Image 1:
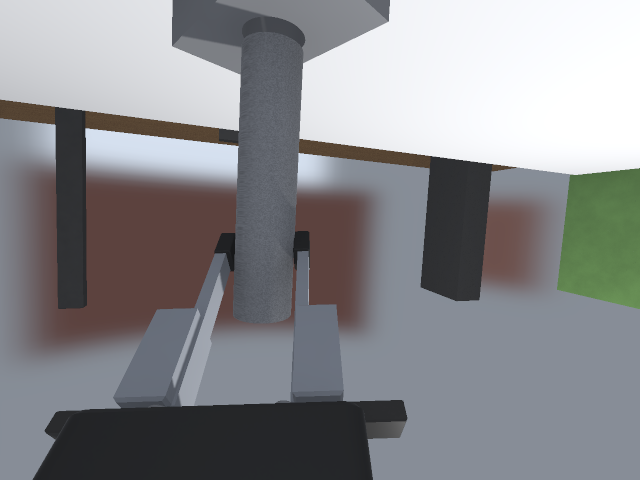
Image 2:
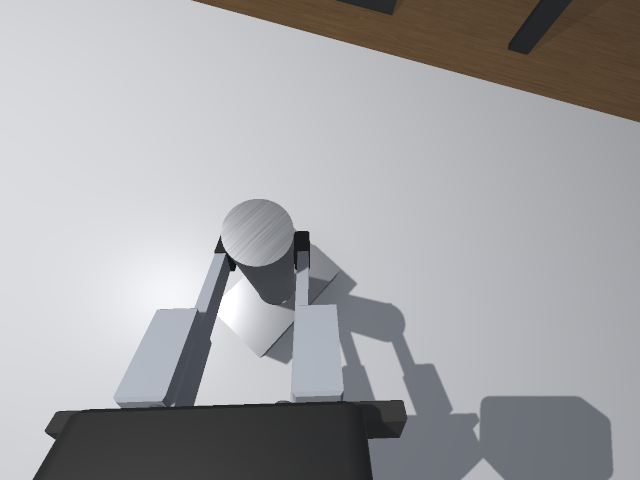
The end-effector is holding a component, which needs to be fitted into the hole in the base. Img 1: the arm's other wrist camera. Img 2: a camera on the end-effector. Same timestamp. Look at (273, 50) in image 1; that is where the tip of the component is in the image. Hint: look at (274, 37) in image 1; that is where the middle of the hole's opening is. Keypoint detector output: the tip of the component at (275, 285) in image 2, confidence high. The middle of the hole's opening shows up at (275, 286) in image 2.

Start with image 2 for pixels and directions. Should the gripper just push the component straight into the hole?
Yes. It's lined up and straight, so push it straight in.
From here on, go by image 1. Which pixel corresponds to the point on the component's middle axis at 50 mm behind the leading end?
(268, 152)
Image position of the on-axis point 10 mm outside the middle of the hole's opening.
(273, 58)
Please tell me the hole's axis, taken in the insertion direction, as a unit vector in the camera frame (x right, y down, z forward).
[0.05, -1.00, -0.08]
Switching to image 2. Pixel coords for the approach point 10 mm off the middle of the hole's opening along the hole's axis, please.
(275, 284)
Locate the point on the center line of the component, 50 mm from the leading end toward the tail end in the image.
(271, 273)
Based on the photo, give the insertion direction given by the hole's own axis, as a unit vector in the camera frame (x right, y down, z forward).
[-0.08, 0.31, 0.95]
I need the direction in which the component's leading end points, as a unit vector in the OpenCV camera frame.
[-0.08, 0.31, 0.95]
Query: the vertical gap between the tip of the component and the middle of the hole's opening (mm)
6.3 mm
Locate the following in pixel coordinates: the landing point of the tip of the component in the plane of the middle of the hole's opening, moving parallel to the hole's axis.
(276, 286)
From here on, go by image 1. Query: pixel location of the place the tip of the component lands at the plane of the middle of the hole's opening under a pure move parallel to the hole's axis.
(273, 37)
